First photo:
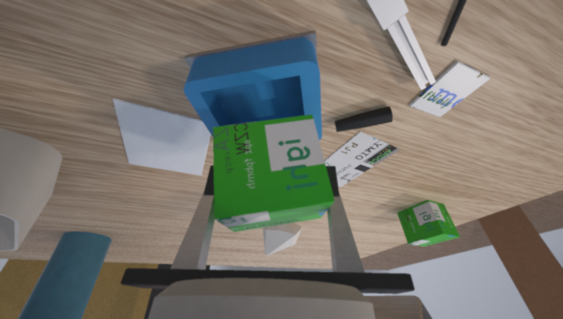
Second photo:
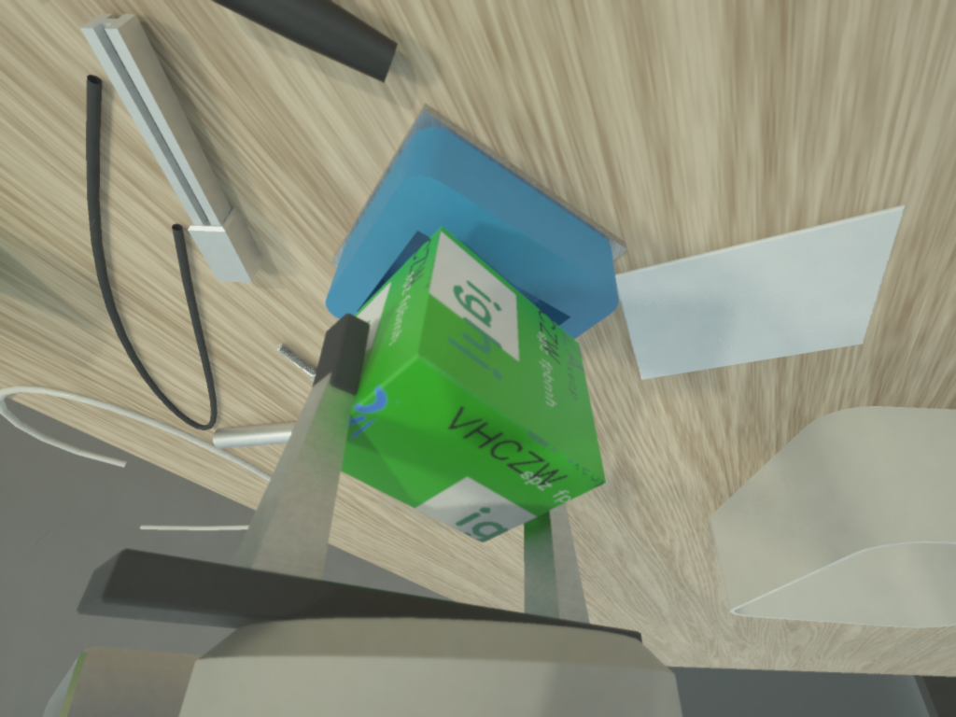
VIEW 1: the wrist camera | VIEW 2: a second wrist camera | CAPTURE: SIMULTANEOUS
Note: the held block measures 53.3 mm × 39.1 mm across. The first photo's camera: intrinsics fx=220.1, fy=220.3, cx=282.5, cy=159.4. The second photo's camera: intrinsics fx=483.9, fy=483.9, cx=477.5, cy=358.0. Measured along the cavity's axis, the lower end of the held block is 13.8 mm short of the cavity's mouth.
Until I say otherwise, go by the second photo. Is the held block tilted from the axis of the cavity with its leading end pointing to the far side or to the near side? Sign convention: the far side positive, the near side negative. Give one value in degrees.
12
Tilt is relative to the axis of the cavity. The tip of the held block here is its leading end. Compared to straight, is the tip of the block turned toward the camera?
No
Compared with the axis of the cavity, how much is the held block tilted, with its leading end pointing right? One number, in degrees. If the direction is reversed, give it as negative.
-1
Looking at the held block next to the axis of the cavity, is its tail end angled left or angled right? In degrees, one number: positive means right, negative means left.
1
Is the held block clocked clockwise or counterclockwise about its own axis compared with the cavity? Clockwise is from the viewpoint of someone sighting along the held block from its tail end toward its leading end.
Clockwise
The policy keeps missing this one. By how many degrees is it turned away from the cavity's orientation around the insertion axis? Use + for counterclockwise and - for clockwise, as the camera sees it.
-8°
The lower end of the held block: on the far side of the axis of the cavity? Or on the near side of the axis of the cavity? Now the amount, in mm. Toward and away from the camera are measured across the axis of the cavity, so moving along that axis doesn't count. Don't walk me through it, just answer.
Near side, 9.5 mm
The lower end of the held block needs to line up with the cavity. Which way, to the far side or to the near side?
Far side
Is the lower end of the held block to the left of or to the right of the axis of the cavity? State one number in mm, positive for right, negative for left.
2.2
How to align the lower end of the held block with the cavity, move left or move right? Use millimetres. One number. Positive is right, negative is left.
-2.2
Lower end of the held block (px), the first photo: (265, 138)
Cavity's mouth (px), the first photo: (258, 112)
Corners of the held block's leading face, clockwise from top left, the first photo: (214, 126), (311, 114), (305, 147), (230, 158)
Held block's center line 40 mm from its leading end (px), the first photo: (274, 202)
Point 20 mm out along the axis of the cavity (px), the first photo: (257, 137)
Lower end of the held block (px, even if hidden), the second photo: (467, 329)
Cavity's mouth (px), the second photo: (462, 314)
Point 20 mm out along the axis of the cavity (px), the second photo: (456, 364)
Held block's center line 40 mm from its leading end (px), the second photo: (459, 437)
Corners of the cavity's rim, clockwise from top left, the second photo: (417, 230), (571, 316), (494, 374), (356, 311)
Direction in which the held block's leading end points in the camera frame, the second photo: [0.03, -0.66, 0.75]
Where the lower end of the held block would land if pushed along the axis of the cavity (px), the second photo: (471, 294)
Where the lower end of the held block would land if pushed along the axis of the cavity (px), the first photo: (266, 122)
